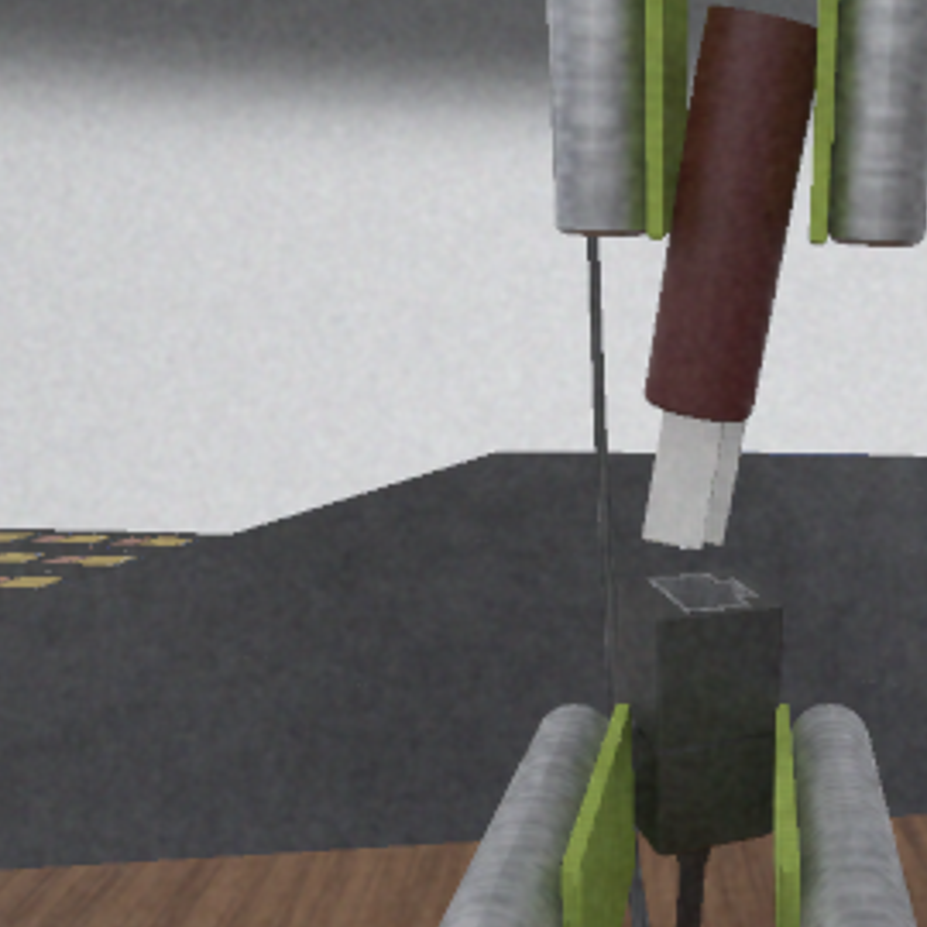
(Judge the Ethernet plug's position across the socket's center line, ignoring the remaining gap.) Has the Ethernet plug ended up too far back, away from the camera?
No
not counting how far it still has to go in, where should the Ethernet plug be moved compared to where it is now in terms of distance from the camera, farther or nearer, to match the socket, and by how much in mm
farther, 3.4 mm
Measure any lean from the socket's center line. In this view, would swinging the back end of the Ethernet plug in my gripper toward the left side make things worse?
No
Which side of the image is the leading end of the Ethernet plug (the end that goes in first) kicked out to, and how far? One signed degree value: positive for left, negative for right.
9°
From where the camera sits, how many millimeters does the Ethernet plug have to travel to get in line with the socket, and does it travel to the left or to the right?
2.6 mm, to the right
